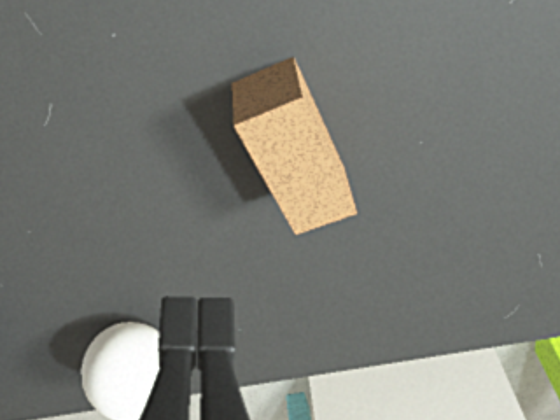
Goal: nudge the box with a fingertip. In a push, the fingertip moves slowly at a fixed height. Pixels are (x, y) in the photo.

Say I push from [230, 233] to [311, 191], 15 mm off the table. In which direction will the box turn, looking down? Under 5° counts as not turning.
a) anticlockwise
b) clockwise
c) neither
a

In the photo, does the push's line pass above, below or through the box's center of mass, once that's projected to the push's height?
Below it

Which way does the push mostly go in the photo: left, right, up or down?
right
